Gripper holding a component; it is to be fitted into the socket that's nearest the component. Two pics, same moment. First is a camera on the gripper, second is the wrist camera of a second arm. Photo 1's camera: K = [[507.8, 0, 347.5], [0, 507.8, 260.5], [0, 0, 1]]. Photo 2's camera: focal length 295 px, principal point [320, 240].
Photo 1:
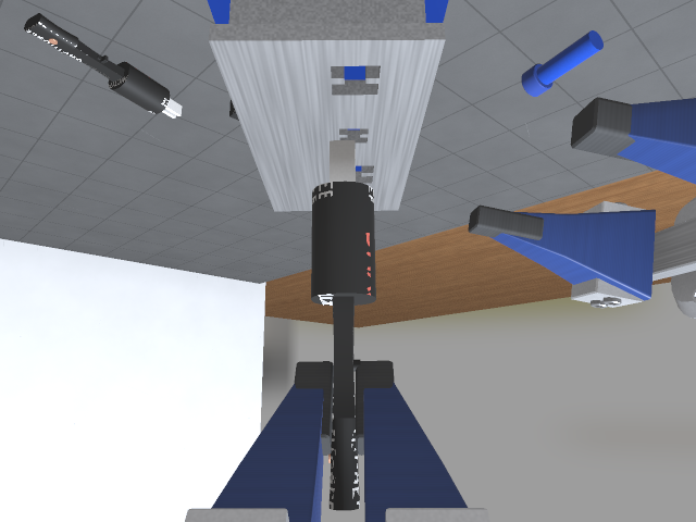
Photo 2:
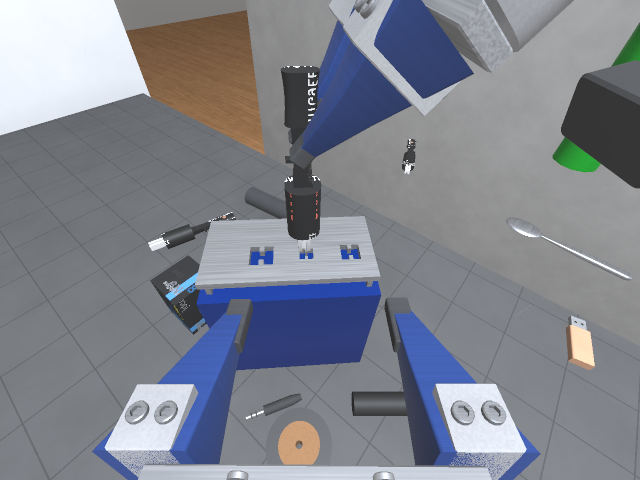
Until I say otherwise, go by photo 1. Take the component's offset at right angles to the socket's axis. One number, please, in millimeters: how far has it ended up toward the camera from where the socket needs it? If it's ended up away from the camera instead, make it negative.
-1.1 mm

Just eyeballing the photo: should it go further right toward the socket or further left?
It should go further right.

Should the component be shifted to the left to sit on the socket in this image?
No

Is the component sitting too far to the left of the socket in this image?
Yes
